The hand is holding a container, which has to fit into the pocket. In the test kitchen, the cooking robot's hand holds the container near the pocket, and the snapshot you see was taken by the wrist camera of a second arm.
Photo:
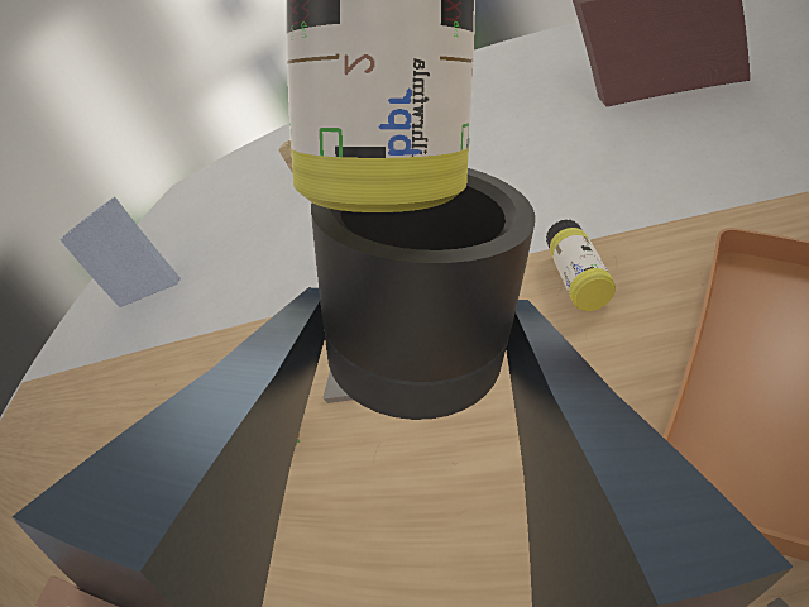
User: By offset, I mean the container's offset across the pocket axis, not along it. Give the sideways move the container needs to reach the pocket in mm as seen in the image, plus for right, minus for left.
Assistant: +8.7 mm
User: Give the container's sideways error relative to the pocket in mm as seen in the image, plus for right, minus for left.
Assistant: -8.7 mm
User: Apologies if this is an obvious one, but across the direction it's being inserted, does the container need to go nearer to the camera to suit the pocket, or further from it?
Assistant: further
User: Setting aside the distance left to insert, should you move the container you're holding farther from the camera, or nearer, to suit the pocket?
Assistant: Farther
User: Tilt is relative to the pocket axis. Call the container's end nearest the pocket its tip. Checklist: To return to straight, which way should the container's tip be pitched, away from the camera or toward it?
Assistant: The tip should be pitched 9° away from the camera.
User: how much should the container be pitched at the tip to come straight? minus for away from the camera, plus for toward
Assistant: -9°
